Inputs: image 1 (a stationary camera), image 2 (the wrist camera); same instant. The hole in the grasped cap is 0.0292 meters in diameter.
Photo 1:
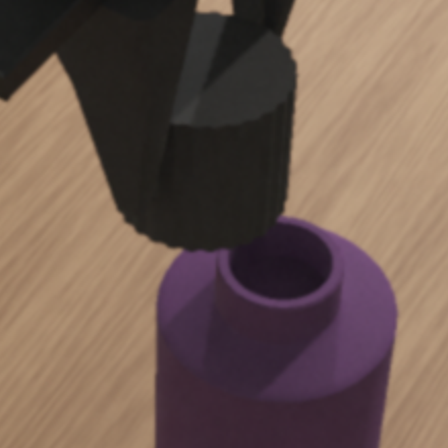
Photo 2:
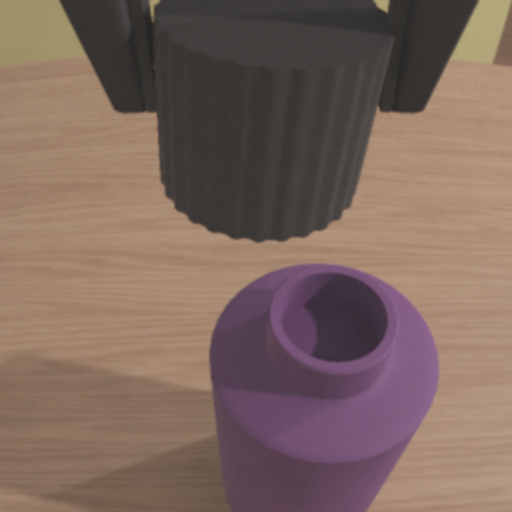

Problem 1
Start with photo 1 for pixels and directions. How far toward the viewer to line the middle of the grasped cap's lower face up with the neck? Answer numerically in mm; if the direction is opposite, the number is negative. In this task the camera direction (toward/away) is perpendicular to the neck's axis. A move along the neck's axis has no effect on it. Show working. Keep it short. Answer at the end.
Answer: Photo 1: bottom at [200, 191], neck at [280, 260]
Photo 2: bottom at [259, 171], neck at [334, 315]
Let g be the gap along the axis, d the offset away from photo 1's camera, and s the offset to the right in photo 1
s ≈ -17.3 mm
In photo 1 it looks 12.5 mm out along the axis: 0.68 g + 0.74 d + 0.02 s = 12.5
In photo 2 it looks -18.1 mm across the axis (right is positive): 0.75 d + 0.67 s = -18.1
Solving: g = 28.3 mm, d = -8.7 mm
Answer: -8.7
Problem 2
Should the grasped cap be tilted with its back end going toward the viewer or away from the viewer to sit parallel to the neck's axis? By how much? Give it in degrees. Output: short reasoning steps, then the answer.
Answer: Bottom at [200, 191]
30 mm back along its center line: [204, 74]
If it were straight, that would be at [203, 80]
The difference has a component of 6.3 px away from the viewer
At about 3.59 px/mm, that's 6.3 / 3.59 = 1.8 mm
Its back end leans asin(1.8 / 30) = 3° that way, so its bottom points toward the viewer
Answer: 3 degrees toward
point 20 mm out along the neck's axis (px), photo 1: [285, 194]
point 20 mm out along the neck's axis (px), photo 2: [347, 251]
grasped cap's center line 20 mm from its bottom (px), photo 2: [268, 76]
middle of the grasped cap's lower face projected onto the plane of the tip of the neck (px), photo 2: [256, 271]
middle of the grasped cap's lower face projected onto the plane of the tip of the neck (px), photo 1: [196, 286]
